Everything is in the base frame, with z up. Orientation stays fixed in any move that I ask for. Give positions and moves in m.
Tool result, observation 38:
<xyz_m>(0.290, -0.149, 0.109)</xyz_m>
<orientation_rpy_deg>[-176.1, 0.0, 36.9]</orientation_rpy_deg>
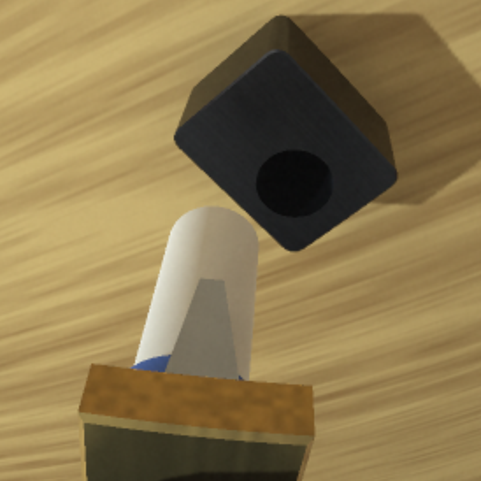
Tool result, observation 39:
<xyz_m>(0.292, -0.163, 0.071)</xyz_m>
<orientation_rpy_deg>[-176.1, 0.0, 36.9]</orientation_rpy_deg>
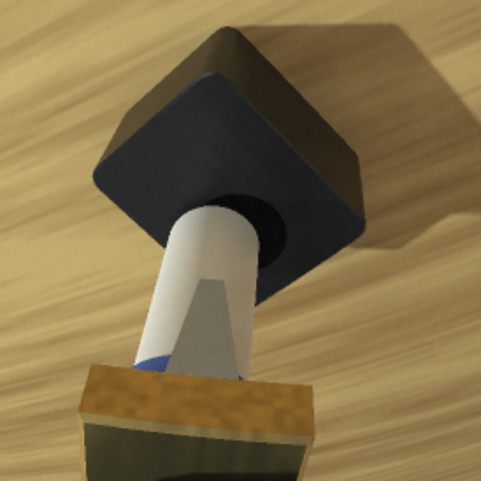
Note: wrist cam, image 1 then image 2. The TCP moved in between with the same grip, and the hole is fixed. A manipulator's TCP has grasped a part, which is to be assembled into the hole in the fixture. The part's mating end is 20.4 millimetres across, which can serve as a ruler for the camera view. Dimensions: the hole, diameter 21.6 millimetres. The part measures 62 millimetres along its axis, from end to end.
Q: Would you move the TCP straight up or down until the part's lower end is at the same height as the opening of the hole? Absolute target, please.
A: (0.292, -0.163, 0.069)
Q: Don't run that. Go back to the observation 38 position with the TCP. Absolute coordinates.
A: (0.290, -0.149, 0.109)
